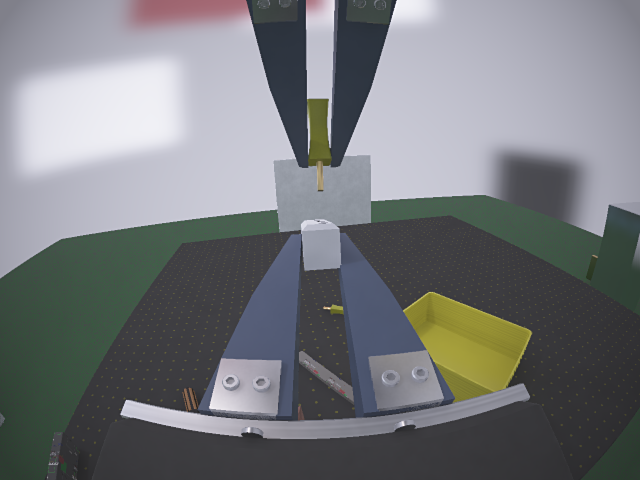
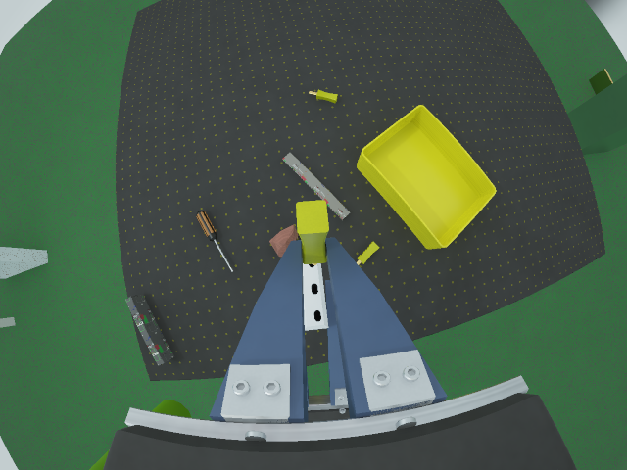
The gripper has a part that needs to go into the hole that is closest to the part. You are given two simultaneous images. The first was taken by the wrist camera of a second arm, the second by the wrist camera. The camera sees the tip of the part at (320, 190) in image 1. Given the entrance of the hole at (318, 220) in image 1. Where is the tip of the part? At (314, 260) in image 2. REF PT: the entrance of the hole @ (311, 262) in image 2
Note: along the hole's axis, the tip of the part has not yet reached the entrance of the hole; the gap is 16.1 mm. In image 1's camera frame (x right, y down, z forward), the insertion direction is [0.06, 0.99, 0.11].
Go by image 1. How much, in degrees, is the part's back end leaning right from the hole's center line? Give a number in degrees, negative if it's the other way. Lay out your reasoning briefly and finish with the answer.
Leading end at (320, 190)
50 mm back along its center line: (317, 108)
If it were straight, that would be at (315, 104)
The difference has a component of 2.0 px right
At about 1.75 px/mm, that's 2.0 / 1.75 = 1.1 mm
Its back end leans asin(1.1 / 50) = 1° that way, so its leading end points left
So: +1
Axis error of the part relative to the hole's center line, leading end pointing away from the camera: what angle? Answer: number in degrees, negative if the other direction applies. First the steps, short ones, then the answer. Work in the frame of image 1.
If it were straight, the part would be seen about 94° from end-on
It's seen about 100° from end-on
Its back end leans 100 - 94 = 6° away from the camera, so its leading end points towards the camera
So: -6
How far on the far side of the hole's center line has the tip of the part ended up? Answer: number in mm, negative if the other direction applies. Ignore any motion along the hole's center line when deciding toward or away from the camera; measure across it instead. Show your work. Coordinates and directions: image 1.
Image 1: leading end at (320, 190), hole at (318, 220)
Image 2: leading end at (314, 260), hole at (311, 262)
Let g be the gap along the axis, d the offset away from image 1's camera, and s the offset to the right in image 1
s ≈ 2.3 mm
In image 1 it looks 15.9 mm out along the axis: 1.0 g + 0.04 d = 15.9
In image 2 it looks 0.5 mm out along the axis: 0.23 g + 0.96 d - 0.17 s = 0.5
Solving: g = 16.0 mm, d = -2.9 mm
So: -2.9
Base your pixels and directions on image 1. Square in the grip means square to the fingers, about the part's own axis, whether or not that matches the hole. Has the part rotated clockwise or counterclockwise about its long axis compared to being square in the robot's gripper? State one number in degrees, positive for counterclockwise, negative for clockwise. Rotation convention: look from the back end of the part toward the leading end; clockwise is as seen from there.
0
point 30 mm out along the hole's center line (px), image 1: (315, 166)
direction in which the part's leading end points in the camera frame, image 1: [0.03, 1.00, 0.00]
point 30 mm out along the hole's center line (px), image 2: (309, 249)
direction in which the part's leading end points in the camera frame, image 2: [0.02, 0.42, 0.91]
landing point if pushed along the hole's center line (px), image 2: (315, 266)
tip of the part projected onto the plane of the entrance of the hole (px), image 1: (322, 220)
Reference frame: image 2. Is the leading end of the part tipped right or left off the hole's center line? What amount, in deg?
1 degree left
